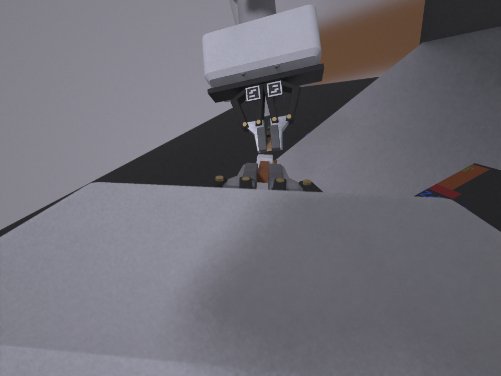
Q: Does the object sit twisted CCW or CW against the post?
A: It sits twisted 12° CW.
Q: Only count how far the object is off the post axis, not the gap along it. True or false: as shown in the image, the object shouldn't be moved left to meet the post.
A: True
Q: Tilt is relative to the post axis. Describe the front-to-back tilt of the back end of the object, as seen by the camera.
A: Leaning toward the camera
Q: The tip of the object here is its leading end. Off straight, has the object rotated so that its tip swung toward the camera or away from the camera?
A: Away from the camera
